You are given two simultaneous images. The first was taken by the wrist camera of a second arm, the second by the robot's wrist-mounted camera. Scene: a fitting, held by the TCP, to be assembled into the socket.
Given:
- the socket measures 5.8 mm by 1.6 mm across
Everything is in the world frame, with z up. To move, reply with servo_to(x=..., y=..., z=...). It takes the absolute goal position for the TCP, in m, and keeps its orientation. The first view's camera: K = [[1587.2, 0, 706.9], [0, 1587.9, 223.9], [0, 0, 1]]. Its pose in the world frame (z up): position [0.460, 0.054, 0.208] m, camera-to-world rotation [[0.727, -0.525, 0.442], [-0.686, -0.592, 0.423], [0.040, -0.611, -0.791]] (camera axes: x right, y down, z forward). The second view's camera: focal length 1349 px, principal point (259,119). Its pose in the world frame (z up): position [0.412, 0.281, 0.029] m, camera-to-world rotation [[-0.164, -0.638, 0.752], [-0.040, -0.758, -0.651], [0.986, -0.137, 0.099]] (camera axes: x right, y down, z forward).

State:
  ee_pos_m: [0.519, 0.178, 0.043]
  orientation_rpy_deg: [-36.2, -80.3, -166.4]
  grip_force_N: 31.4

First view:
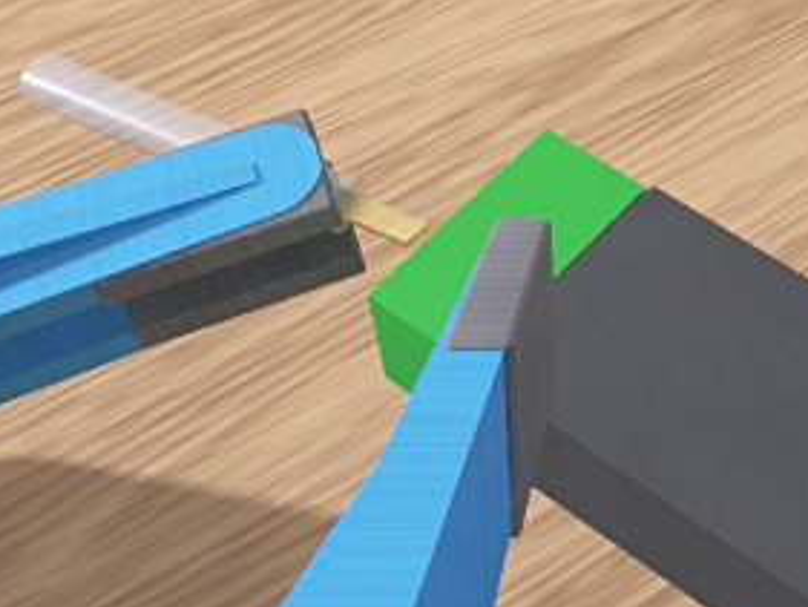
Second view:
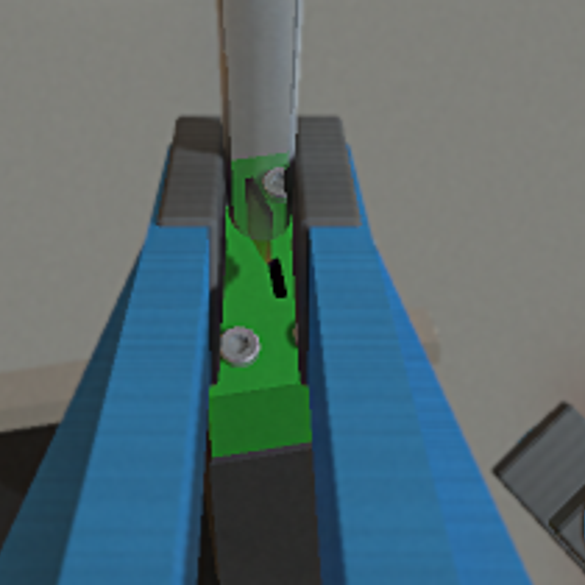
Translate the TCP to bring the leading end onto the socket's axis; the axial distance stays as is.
servo_to(x=0.519, y=0.178, z=0.045)
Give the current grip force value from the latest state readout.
31.4 N
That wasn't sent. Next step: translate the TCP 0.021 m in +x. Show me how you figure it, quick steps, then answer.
Now at [0.519, 0.178, 0.043]
Move by [0.021, 0.000, 0.000]
x: 0.519 + 0.021 = 0.540
y: 0.178 + 0.000 = 0.178
z: 0.043 + 0.000 = 0.043
Answer: servo_to(x=0.540, y=0.178, z=0.043)
